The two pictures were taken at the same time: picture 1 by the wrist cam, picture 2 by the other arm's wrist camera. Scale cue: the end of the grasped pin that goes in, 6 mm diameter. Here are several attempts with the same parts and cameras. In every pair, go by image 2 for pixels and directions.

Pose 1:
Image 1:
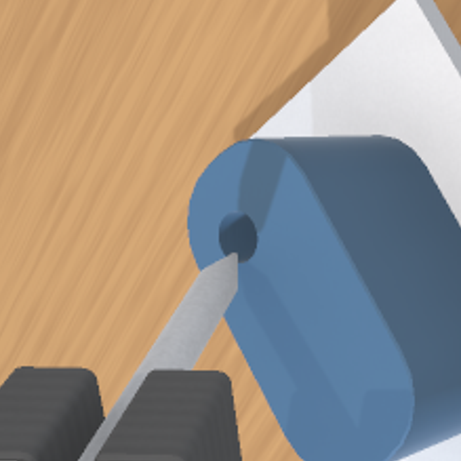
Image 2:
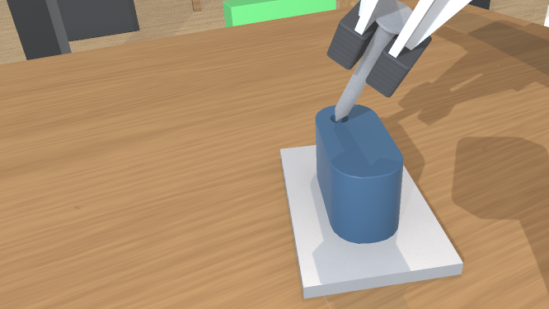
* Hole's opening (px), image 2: (339, 118)

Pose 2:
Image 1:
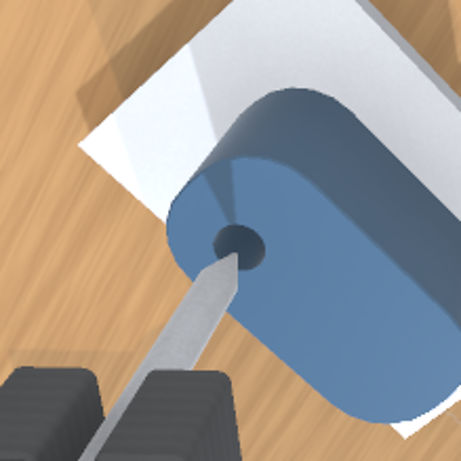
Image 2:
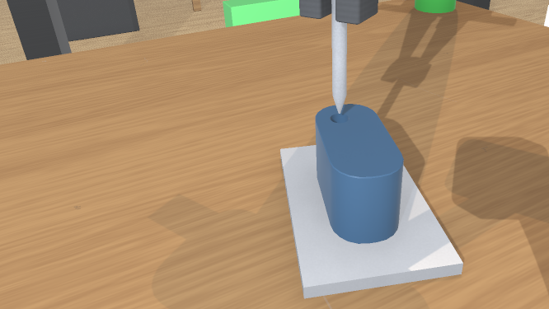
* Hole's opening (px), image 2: (339, 118)

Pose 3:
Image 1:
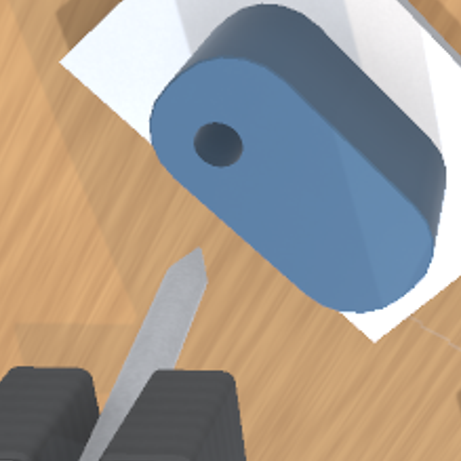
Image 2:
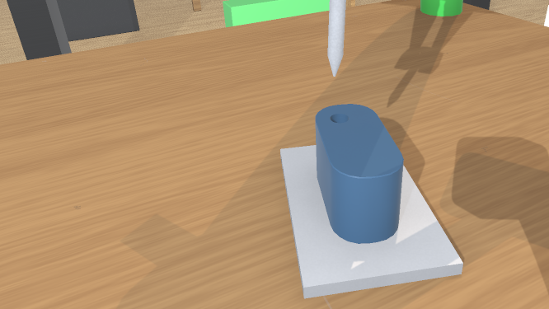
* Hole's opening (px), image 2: (339, 118)

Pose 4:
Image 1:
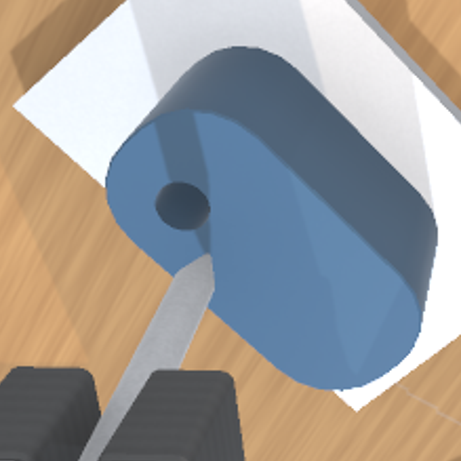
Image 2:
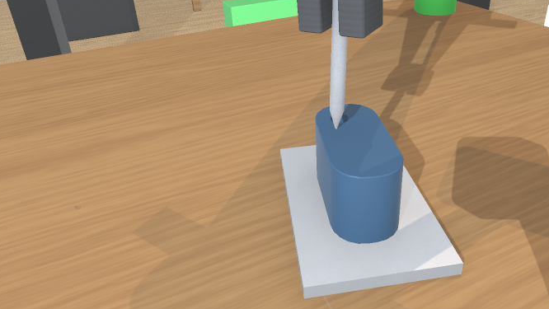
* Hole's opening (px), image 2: (339, 118)

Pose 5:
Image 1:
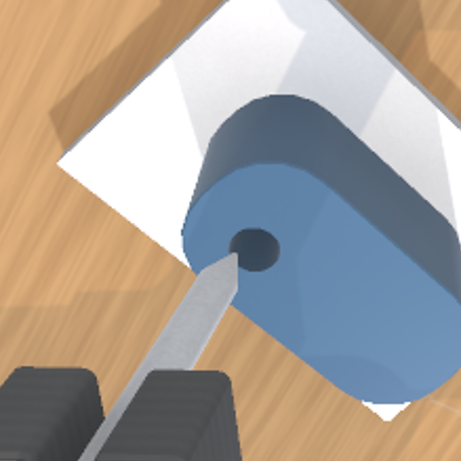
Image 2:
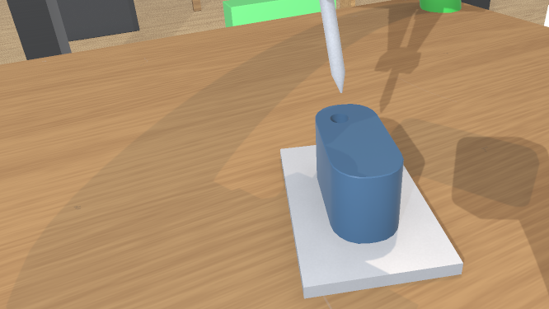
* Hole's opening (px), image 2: (339, 118)

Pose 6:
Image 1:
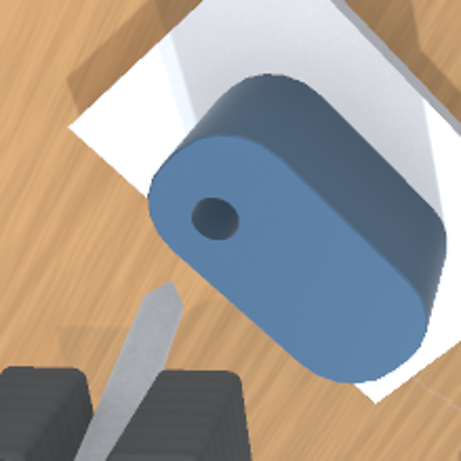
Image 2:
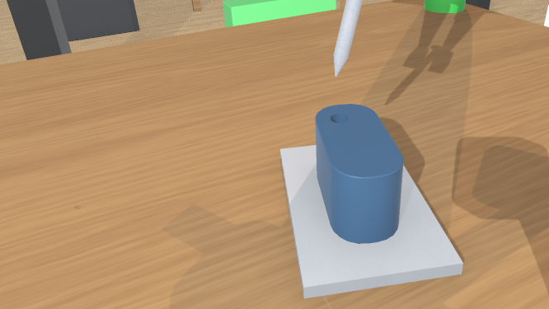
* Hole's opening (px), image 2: (339, 118)
